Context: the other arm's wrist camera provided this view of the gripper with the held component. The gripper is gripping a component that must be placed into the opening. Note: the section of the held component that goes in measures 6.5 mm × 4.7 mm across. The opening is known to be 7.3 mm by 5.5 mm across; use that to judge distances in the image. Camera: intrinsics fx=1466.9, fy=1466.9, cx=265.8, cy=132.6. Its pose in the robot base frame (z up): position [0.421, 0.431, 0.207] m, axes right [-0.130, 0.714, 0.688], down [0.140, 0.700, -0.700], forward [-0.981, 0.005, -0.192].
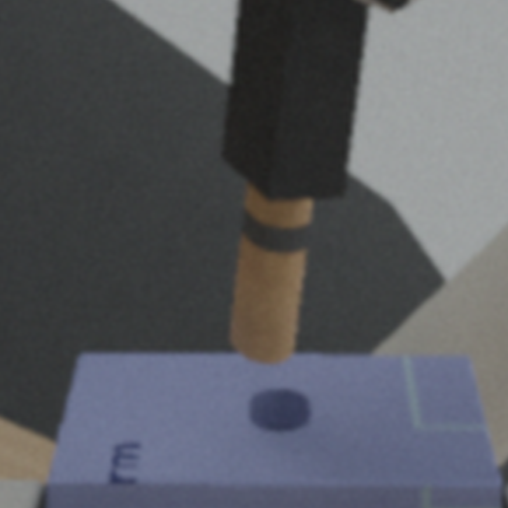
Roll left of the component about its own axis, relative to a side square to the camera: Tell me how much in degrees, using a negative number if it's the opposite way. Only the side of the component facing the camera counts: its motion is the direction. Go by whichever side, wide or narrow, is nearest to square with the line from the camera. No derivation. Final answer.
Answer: -26
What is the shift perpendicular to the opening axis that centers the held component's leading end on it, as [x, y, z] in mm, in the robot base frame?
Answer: [-1.3, 0.9, 1.2]
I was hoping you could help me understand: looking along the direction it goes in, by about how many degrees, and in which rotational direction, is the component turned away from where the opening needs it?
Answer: 24° counterclockwise
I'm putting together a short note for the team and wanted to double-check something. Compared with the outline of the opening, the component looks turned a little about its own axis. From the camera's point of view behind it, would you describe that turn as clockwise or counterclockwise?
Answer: Counterclockwise
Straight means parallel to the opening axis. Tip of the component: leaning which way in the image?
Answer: Left
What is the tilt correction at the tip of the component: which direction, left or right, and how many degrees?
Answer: Right, 6°
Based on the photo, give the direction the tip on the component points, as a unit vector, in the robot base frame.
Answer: [-0.17, 0.58, -0.79]
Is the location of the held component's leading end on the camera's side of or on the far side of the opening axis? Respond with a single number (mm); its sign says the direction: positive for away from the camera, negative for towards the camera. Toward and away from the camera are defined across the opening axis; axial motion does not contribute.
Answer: -1.1
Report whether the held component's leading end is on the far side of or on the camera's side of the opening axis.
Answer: Camera's side
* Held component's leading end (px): (261, 347)
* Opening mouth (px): (279, 409)
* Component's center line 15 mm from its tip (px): (280, 184)
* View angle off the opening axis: 59°
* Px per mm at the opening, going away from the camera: 5.9
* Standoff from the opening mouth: 6.8 mm
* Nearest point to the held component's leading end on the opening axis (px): (280, 341)
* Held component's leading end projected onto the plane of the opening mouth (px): (260, 416)
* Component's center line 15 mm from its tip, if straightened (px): (261, 185)
